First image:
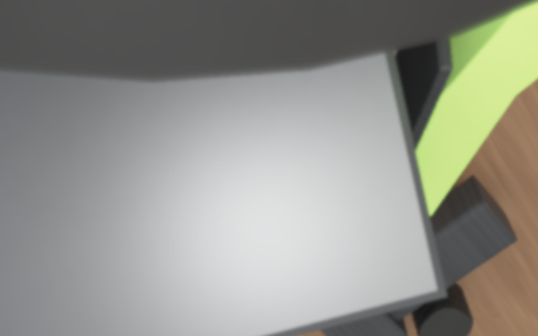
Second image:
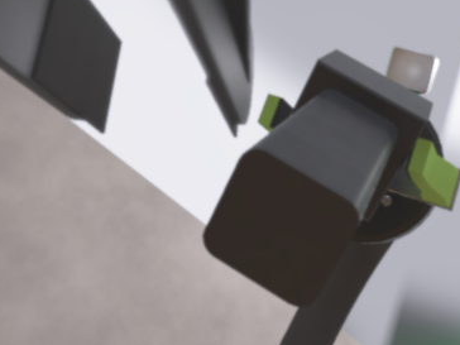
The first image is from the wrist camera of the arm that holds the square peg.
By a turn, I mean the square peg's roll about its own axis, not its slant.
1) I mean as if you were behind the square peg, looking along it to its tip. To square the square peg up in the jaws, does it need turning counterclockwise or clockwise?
Clockwise
